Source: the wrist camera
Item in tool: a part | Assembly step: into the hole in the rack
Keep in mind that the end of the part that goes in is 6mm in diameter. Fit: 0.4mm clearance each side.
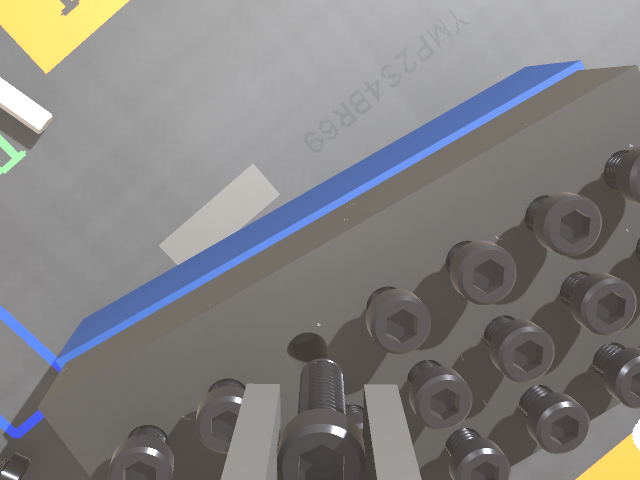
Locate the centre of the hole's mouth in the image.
(307, 352)
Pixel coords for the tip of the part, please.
(322, 377)
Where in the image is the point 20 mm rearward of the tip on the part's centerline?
(321, 456)
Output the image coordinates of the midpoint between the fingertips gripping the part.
(321, 438)
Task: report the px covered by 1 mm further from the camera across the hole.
5.8
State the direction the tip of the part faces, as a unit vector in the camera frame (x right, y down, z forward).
[0.00, -0.22, 0.98]
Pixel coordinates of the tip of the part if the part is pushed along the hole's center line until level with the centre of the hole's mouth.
(307, 335)
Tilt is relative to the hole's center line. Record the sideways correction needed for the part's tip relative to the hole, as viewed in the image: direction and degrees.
Left, 7.8°
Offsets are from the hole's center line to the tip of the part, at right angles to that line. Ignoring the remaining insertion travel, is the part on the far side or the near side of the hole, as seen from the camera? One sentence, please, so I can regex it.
It is on the near side.
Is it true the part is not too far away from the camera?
Yes
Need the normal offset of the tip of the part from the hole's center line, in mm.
3 mm
